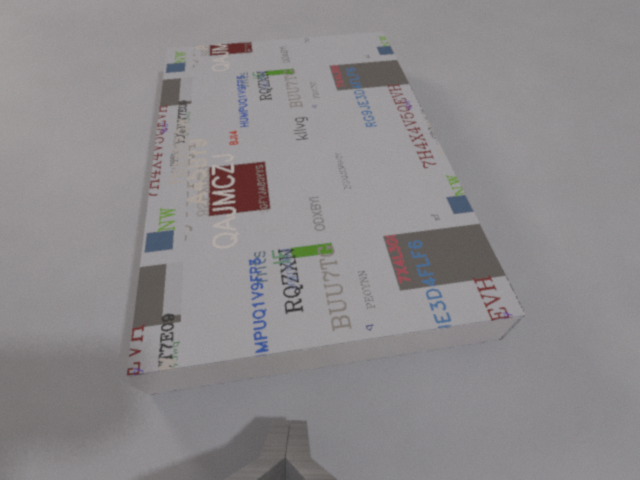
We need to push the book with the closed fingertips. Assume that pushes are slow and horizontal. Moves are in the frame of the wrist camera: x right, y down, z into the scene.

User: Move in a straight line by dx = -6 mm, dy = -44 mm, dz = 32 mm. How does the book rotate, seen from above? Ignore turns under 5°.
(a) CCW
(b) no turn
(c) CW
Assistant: b

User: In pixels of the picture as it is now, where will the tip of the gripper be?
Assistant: [281, 298]
